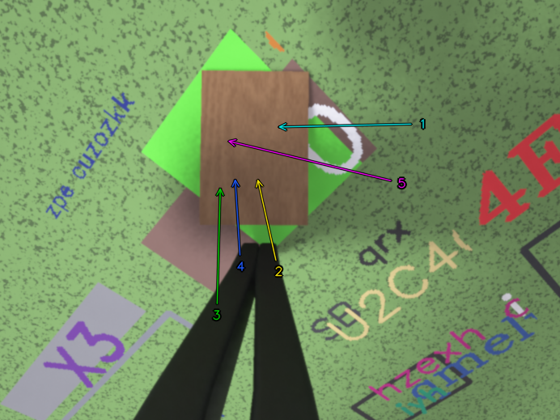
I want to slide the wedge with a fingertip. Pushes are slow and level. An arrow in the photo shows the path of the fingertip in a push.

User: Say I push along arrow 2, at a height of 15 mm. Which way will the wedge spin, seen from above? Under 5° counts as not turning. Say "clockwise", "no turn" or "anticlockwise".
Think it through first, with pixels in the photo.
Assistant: The push goes from (275, 260) to (257, 180).
In the photo, it goes mostly up.
The center of mass is at (256, 163). Projected to the push's height, it's at (254, 167).
The push's line passes through the center of mass.
Pushing up, through the center of mass, slides it with almost no turn.
Answer: no turn
